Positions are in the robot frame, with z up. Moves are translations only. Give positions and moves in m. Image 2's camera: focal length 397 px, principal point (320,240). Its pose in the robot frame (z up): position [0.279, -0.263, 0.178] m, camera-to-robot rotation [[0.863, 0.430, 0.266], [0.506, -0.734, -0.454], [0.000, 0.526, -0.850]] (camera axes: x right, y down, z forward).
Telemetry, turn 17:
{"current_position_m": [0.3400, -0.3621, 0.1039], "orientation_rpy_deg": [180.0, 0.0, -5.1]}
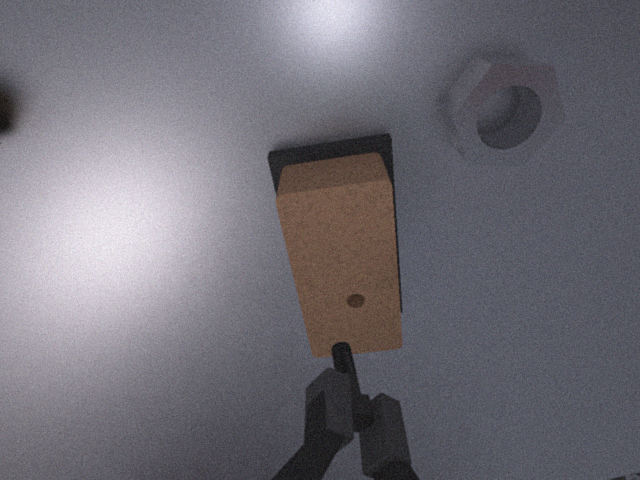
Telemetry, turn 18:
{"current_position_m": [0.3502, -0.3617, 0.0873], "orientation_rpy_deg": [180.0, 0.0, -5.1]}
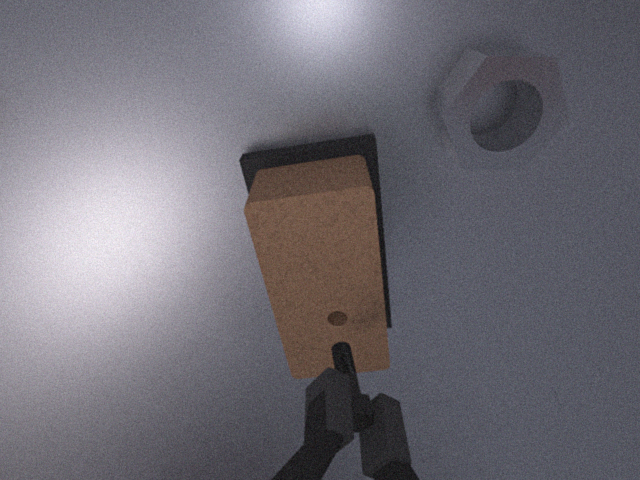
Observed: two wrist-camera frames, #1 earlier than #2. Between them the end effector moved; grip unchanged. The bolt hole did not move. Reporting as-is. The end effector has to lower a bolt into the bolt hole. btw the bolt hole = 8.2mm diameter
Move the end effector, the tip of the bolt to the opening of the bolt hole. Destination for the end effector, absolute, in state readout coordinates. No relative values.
[0.3458, -0.3563, 0.0782]
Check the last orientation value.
[180.0, 0.0, -5.1]
